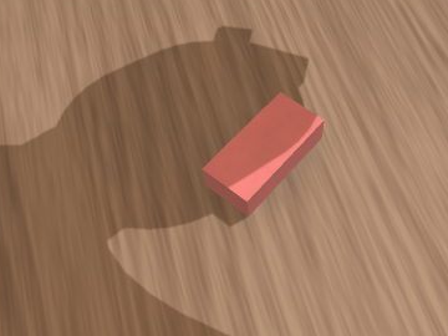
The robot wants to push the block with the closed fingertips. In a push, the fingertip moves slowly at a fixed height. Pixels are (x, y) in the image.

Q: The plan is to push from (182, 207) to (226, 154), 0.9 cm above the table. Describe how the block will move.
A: It slides, and turns clockwise by about 20° (seen from above).
